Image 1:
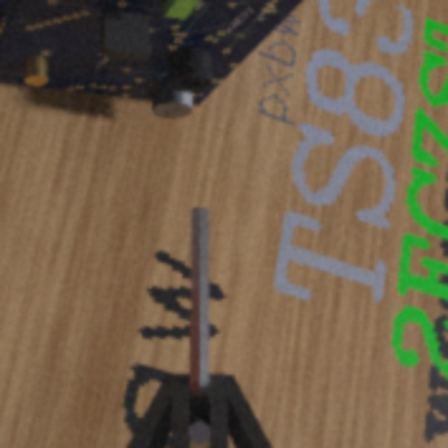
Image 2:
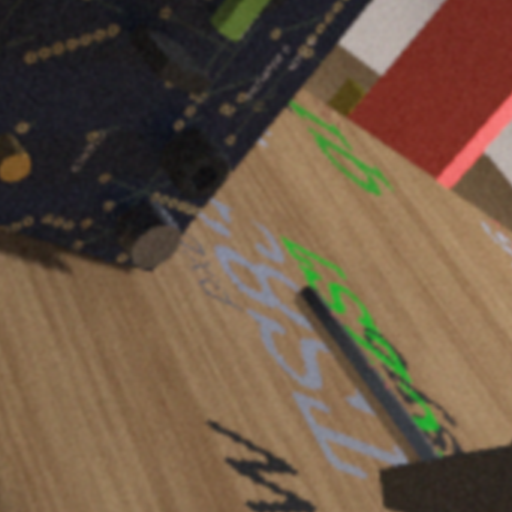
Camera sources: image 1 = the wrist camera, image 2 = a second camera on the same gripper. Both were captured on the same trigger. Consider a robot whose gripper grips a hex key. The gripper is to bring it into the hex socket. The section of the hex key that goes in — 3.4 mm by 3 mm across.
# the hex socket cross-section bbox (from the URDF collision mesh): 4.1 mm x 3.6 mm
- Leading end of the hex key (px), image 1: x=200, y=209
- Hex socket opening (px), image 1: x=190, y=84
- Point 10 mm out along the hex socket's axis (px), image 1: x=193, y=138
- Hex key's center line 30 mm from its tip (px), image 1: x=199, y=392
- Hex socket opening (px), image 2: x=205, y=177
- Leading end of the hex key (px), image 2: x=303, y=294
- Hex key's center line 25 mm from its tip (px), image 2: x=411, y=440
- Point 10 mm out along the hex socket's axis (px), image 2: x=244, y=228
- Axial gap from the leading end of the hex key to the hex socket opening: 23.0 mm
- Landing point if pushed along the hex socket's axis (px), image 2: x=210, y=172
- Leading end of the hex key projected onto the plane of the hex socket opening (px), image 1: x=192, y=82
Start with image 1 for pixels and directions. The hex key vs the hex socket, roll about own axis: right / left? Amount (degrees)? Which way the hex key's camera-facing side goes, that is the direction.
Unclear from this view: probably between 43 degrees left and 11 degrees left. A closer look or another angle would help.
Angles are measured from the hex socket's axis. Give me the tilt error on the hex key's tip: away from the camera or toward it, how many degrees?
Away from the camera, 2°
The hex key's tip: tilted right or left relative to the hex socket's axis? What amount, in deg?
Right, 3 degrees
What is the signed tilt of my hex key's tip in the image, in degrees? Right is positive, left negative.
3°
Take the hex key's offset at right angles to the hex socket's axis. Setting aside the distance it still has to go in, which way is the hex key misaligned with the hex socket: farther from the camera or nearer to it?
Nearer
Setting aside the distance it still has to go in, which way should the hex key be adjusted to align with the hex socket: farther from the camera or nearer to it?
Farther
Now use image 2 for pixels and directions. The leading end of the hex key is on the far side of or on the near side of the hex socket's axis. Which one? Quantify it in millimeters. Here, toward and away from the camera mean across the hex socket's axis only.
Near side, 0.2 mm
